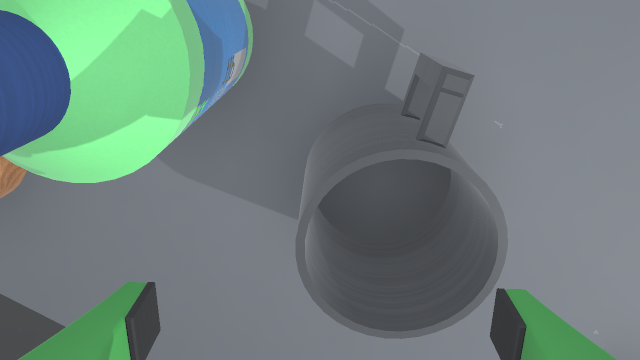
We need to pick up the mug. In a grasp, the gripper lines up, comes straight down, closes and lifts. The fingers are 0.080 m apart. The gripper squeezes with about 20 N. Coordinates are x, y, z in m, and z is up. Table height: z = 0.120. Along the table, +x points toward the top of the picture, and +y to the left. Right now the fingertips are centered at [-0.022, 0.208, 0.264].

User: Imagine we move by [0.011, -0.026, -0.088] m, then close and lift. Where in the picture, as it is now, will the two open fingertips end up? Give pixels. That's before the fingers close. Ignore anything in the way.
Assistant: [292, 154] and [494, 157]

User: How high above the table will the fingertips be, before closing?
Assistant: 0.056 m

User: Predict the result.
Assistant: It's held firmly, and lifts cleanly.

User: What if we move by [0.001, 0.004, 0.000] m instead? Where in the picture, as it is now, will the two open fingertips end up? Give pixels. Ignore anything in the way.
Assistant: [140, 301] and [475, 307]

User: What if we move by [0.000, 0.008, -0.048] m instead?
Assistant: [180, 222] and [423, 226]

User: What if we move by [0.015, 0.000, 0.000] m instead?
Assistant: [151, 249] and [500, 255]

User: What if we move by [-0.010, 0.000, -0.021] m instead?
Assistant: [185, 291] and [465, 296]

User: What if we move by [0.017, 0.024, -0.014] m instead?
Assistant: [76, 215] and [388, 220]
